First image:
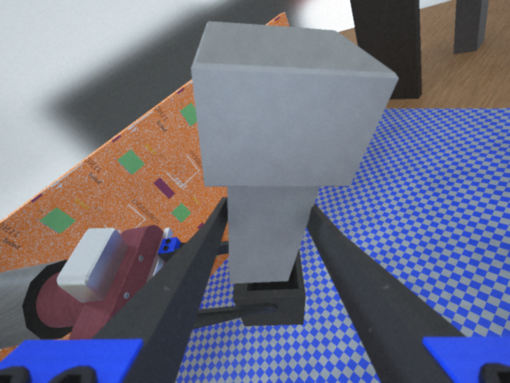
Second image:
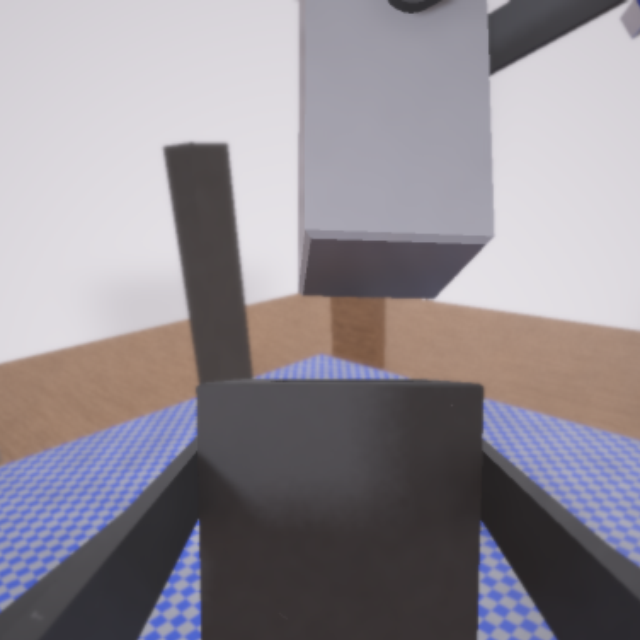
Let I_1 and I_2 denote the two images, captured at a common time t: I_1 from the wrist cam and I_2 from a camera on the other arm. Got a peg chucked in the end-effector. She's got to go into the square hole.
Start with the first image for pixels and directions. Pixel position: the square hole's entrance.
(271, 266)
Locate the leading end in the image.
(256, 257)
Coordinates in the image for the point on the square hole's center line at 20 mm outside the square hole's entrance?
(270, 252)
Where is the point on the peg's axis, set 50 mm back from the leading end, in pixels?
(262, 208)
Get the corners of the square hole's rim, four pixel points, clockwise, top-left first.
(248, 246), (293, 244), (299, 288), (247, 290)
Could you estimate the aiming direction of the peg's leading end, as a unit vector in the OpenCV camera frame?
[-0.07, 0.71, 0.70]
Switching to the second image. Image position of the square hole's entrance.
(351, 380)
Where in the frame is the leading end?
(382, 273)
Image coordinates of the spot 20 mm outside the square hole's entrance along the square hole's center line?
(352, 299)
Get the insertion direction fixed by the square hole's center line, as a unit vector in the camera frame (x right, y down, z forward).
[0.00, 1.00, 0.08]
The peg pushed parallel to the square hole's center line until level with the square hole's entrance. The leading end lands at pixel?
(381, 381)
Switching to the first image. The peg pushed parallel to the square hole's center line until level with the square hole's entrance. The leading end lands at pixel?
(260, 274)
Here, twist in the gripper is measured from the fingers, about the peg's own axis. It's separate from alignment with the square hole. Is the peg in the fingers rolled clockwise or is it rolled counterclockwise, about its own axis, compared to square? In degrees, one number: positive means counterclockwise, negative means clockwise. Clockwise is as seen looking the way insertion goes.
4
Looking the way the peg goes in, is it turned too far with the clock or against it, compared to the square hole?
Against it
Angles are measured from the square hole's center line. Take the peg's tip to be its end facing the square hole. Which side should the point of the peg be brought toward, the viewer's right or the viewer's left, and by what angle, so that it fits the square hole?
The viewer's right, 10°
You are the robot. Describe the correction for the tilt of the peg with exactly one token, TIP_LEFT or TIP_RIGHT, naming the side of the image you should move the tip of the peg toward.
TIP_RIGHT
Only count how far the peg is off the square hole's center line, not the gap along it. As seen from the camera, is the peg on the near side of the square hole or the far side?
near
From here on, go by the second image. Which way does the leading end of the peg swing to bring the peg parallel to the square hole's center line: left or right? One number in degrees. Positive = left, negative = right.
1
